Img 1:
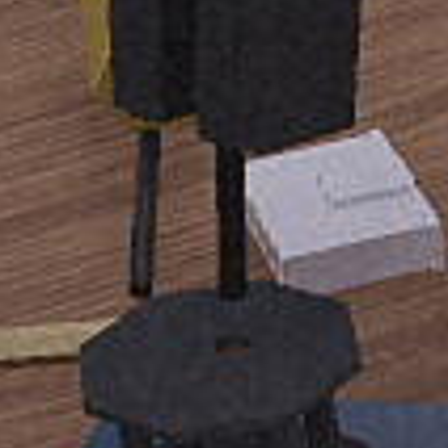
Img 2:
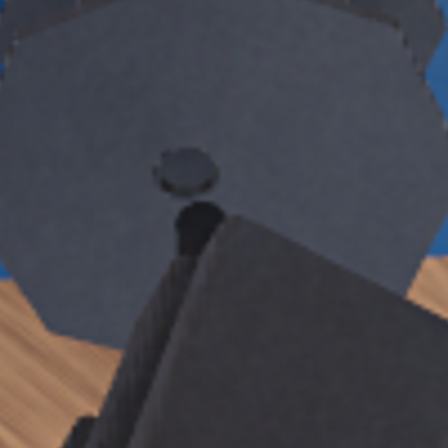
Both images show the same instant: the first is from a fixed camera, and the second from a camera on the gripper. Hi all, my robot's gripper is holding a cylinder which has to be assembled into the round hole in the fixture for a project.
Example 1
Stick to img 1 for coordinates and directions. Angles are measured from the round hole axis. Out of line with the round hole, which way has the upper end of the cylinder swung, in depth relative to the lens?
Toward the lens
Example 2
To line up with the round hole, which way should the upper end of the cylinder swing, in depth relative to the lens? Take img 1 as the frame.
Away from the lens
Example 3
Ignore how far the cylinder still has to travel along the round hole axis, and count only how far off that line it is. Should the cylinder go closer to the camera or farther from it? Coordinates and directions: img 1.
Farther
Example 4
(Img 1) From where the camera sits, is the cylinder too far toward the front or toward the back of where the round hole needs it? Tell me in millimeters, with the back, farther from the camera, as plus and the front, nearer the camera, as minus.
-2.4 mm
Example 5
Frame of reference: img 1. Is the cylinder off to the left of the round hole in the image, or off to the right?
It's off to the right.
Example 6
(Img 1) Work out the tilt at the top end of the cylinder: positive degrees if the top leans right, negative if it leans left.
+6°
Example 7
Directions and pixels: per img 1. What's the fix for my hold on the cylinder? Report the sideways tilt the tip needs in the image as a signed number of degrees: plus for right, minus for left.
6°
